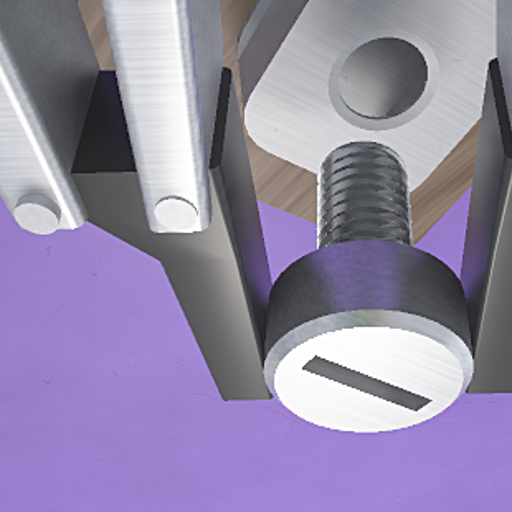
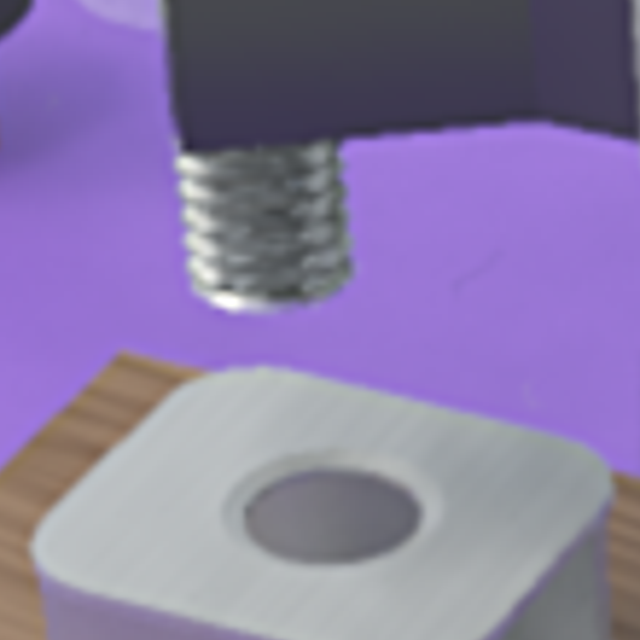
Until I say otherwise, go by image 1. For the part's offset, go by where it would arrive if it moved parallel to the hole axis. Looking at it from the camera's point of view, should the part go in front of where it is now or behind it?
front
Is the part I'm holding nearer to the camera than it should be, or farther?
It's farther than it should be.
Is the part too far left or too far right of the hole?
left
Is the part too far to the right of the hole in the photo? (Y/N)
N
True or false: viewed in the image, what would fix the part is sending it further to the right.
True
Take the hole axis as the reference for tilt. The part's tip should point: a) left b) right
a
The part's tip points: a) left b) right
b
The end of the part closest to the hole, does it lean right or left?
It leans right.
